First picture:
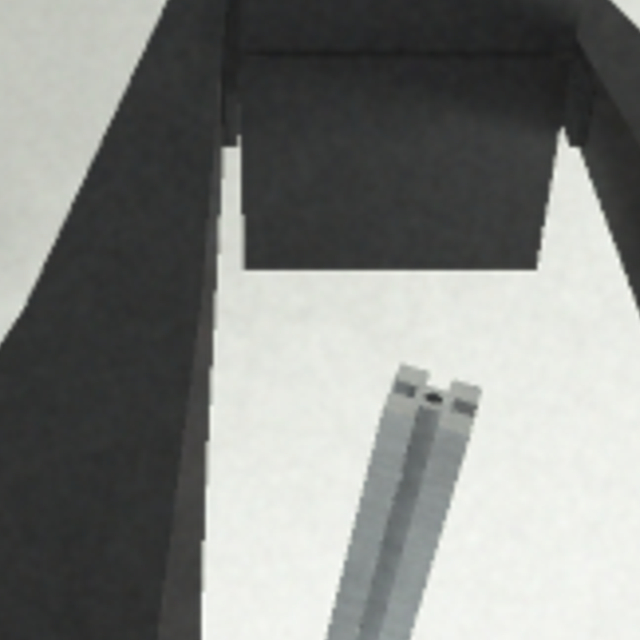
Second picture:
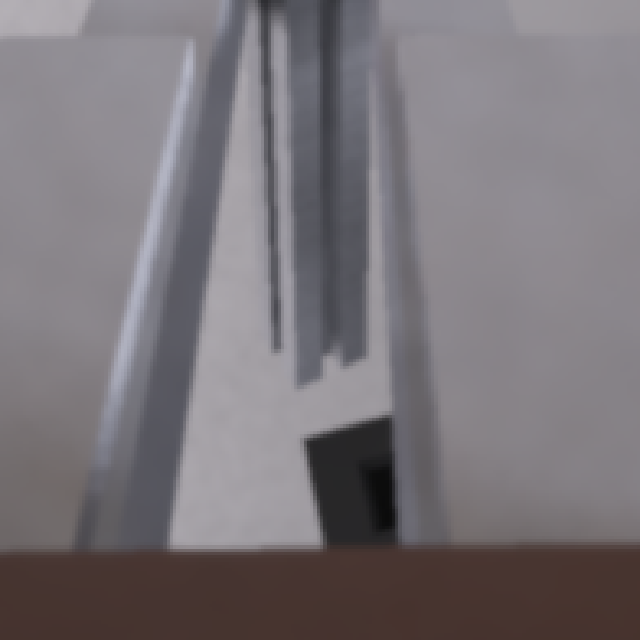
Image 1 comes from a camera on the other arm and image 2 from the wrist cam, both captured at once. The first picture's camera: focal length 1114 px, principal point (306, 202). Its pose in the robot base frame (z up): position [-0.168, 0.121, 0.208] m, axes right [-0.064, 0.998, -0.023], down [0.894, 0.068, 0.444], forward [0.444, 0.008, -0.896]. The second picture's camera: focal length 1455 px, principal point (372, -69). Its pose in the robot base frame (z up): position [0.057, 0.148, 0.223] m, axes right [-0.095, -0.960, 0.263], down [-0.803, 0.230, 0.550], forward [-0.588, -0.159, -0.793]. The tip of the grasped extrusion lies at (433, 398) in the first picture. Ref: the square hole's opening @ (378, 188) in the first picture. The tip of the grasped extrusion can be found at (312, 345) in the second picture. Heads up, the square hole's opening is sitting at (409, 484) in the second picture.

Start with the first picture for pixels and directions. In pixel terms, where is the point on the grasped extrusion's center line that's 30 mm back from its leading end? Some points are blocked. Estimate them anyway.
(380, 593)

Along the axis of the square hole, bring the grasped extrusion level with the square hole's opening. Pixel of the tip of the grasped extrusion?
(457, 186)

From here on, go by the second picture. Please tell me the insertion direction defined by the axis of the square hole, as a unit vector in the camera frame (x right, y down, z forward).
[0.17, 0.86, 0.48]

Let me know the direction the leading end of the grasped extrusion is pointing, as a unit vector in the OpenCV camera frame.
[-0.01, 0.82, 0.58]

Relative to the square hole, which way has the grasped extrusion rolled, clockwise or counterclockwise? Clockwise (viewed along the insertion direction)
Counterclockwise

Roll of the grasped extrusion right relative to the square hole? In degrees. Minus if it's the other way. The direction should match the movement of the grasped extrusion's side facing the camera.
19

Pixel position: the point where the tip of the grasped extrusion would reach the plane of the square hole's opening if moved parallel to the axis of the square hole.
(353, 498)

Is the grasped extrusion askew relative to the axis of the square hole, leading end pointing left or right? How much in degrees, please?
Left, 9°

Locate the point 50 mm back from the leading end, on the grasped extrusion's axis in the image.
(307, 39)

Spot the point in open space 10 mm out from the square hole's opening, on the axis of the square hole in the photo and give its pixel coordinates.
(397, 433)

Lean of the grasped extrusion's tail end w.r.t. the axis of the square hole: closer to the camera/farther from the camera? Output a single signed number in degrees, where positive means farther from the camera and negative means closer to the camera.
-8

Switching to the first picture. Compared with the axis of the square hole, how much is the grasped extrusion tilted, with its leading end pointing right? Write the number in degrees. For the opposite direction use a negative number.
8

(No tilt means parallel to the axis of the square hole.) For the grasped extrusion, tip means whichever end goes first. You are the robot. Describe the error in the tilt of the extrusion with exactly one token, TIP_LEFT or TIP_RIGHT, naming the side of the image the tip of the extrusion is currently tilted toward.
TIP_RIGHT

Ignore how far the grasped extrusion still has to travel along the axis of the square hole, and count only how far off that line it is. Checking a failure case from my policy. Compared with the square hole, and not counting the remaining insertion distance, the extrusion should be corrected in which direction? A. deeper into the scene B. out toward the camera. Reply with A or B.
B
